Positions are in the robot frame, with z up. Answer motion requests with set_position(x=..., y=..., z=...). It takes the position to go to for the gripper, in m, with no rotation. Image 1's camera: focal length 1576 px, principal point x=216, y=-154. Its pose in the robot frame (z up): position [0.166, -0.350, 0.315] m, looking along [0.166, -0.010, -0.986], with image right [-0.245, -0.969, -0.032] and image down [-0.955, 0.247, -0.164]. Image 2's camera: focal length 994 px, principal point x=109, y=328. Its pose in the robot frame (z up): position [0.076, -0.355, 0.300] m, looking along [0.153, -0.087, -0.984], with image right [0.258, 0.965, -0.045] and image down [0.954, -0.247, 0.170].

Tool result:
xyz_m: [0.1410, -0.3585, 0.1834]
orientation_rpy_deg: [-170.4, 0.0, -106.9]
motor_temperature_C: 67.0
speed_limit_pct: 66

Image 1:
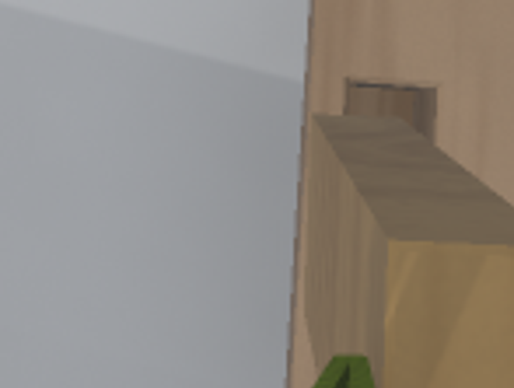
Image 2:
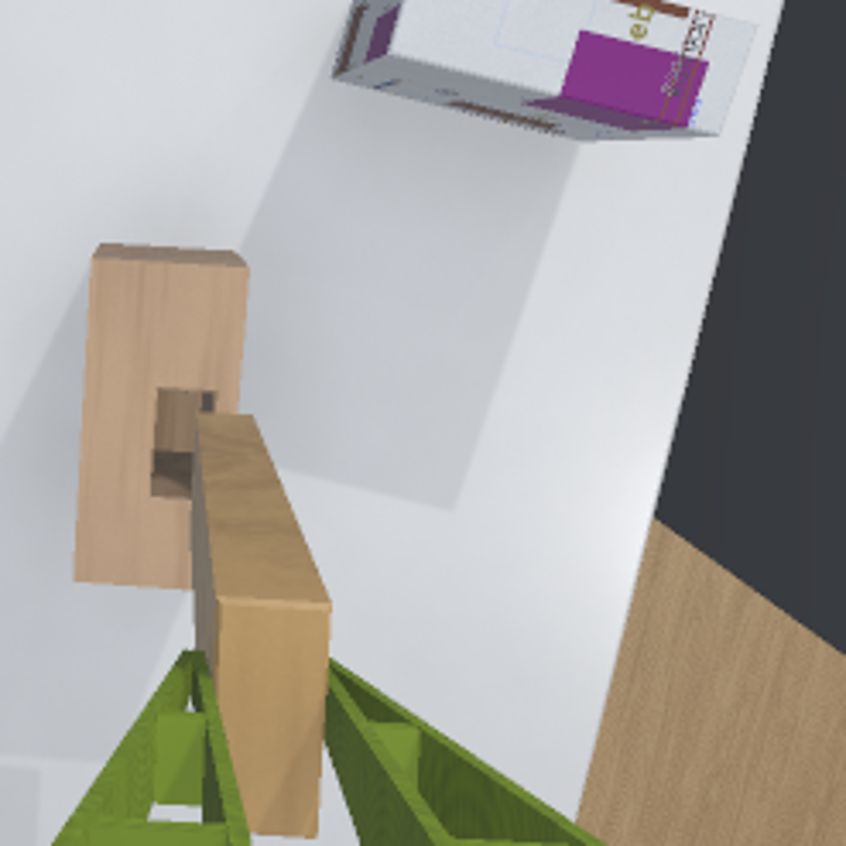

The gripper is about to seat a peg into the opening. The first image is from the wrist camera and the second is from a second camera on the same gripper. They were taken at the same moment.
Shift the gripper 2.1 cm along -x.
set_position(x=0.1200, y=-0.3585, z=0.1834)
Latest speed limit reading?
66%
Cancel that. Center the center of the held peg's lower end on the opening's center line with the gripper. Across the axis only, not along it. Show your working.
Now at [0.1410, -0.3585, 0.1834]
Move by [0.0019, -0.0090, 0.0000]
x: 0.1410 + 0.0019 = 0.1429
y: -0.3585 - 0.0090 = -0.3675
z: 0.1834 + 0.0000 = 0.1834
=> set_position(x=0.1429, y=-0.3675, z=0.1834)
